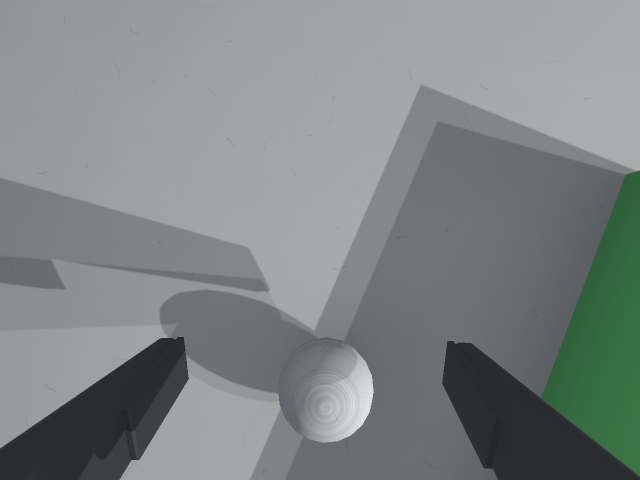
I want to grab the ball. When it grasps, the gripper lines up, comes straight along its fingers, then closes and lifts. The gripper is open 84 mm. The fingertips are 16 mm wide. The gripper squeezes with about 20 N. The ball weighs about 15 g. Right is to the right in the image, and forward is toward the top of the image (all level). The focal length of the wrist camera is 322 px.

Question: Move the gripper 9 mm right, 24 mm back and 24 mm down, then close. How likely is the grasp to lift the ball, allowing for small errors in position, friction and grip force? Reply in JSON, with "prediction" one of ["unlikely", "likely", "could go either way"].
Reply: {"prediction": "likely"}

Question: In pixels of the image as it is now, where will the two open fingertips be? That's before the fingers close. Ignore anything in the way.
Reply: (232, 402) and (445, 406)

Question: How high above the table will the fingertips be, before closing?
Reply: 15 mm

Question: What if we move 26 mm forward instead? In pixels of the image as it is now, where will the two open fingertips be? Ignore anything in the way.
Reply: (189, 278) and (441, 281)
